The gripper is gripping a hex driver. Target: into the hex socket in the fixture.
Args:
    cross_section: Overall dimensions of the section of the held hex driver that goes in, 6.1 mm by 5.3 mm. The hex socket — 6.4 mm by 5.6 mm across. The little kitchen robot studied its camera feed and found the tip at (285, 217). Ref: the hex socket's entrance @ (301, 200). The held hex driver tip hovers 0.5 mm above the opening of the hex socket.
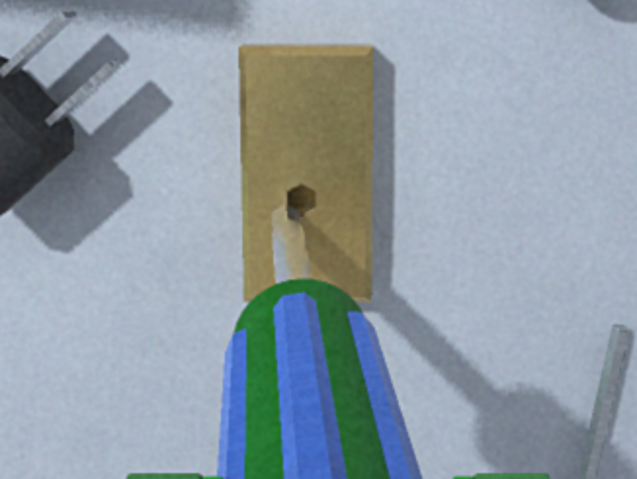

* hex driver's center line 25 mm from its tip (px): (291, 264)
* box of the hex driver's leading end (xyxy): [272, 204, 298, 230]
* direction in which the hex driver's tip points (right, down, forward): [-0.10, -0.22, 0.97]
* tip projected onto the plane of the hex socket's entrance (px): (286, 216)
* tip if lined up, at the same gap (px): (301, 200)
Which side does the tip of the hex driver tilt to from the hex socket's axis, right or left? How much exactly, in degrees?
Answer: 6° left
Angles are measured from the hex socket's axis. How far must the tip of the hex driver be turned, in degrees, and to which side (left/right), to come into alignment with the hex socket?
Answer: 6 degrees, right
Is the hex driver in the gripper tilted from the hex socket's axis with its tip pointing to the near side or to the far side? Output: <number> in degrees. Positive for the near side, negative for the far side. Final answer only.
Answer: 2
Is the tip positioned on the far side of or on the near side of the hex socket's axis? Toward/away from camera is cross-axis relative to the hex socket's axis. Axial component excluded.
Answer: far side
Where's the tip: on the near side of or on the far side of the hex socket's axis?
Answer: far side
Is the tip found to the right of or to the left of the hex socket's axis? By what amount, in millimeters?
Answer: 2 mm left
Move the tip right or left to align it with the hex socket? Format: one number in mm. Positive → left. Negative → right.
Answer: -2
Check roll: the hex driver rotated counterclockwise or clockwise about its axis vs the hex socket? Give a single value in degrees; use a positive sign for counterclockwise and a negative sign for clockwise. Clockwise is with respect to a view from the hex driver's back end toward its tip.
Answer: 0
